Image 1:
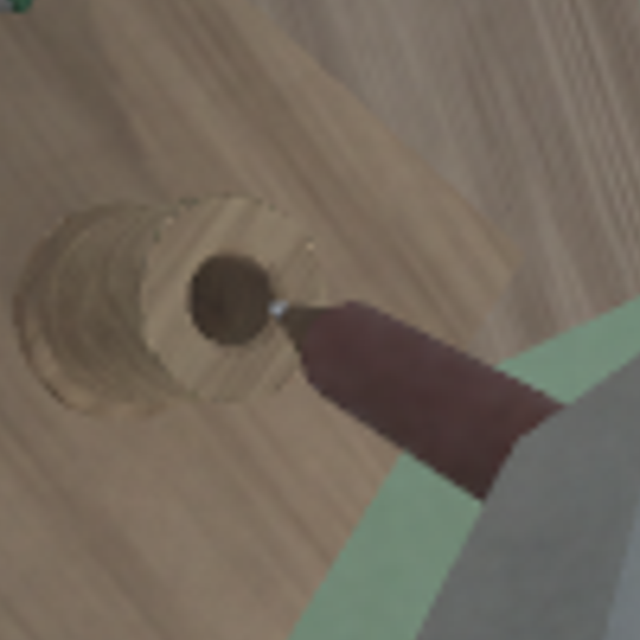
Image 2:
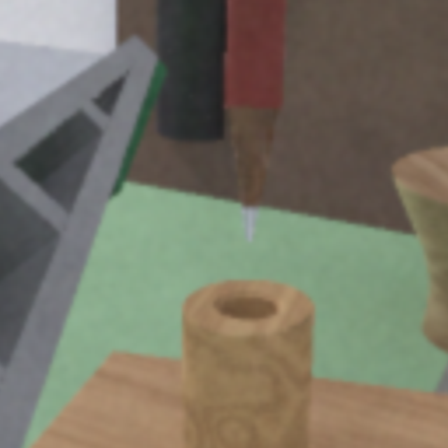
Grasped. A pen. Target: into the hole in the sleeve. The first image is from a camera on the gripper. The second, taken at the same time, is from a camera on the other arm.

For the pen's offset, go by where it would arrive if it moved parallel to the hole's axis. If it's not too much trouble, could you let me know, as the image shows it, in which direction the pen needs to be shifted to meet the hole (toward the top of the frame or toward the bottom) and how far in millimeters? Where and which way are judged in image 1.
Toward the top of the frame, 1.5 mm
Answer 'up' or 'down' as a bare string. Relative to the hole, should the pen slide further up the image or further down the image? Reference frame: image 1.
up
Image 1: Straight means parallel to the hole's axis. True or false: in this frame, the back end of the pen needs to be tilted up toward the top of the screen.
True
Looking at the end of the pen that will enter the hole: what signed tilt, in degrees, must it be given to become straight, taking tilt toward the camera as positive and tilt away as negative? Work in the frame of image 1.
8.0°
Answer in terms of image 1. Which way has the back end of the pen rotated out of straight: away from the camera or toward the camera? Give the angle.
Toward the camera, 8.0°
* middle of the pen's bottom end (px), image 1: [275, 308]
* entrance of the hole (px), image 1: [234, 298]
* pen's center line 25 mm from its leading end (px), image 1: [361, 359]
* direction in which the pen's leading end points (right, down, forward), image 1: [-0.51, -0.19, 0.84]
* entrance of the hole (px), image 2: [248, 304]
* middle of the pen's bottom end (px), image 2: [249, 240]
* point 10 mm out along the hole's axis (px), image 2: [249, 250]
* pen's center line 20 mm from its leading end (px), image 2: [253, 121]
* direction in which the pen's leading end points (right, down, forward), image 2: [-0.04, 1.00, 0.08]
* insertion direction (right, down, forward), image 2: [-0.04, 0.94, 0.33]
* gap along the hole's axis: 11.2 mm
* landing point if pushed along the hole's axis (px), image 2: [247, 300]
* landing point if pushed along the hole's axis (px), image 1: [230, 313]
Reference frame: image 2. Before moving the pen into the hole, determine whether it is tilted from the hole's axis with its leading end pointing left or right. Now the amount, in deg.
0.9° left
